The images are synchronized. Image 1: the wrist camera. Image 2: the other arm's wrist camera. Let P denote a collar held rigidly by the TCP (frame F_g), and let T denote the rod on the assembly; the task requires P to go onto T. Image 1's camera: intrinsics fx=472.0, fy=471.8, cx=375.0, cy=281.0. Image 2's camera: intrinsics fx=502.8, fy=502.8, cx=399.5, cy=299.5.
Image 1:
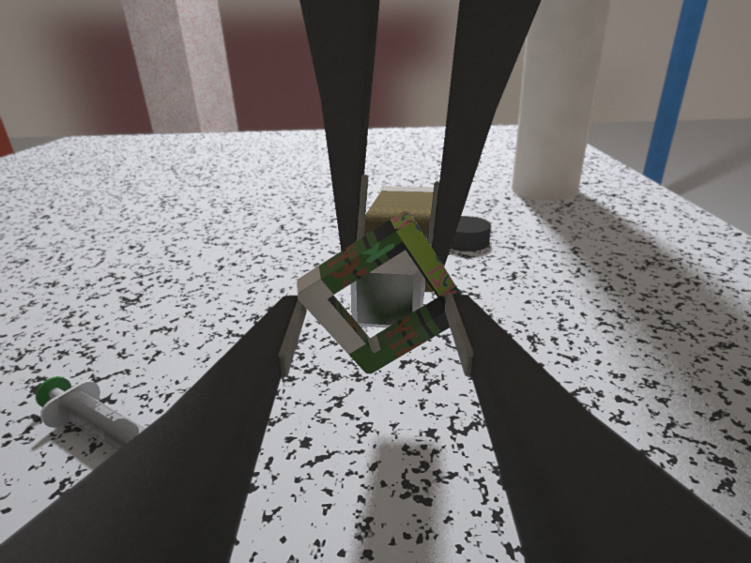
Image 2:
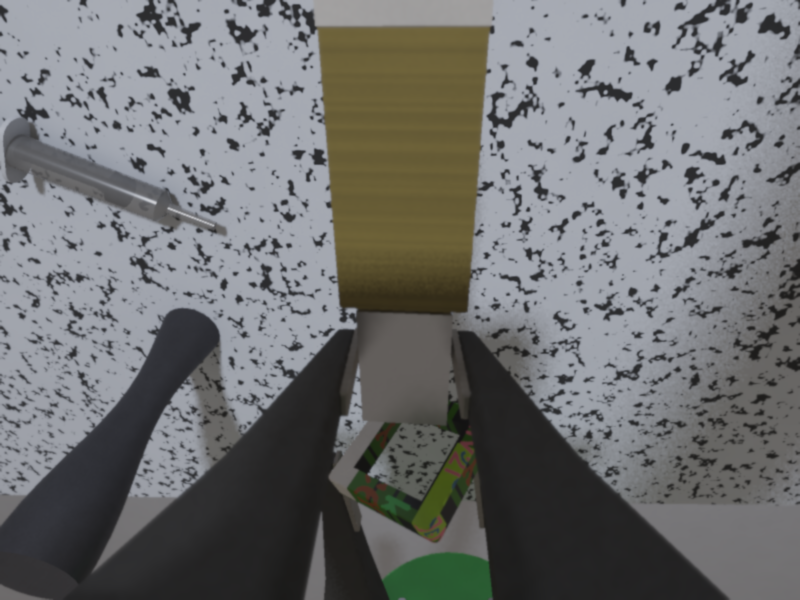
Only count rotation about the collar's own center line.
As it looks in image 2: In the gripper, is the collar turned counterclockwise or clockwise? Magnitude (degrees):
31° clockwise
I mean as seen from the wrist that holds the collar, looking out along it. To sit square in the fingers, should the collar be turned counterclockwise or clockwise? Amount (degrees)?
31° clockwise
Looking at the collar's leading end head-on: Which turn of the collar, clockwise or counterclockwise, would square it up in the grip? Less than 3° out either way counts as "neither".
counterclockwise
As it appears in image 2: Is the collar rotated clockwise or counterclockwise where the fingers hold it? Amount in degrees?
31° clockwise
